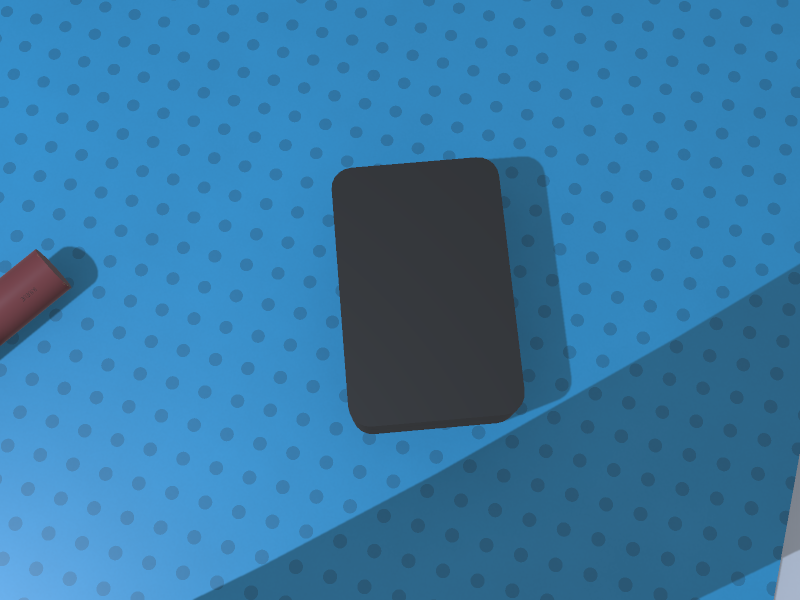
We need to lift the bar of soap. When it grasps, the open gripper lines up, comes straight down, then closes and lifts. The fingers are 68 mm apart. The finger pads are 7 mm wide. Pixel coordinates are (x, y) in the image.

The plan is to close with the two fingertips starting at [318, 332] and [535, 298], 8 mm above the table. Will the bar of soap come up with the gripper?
Yes
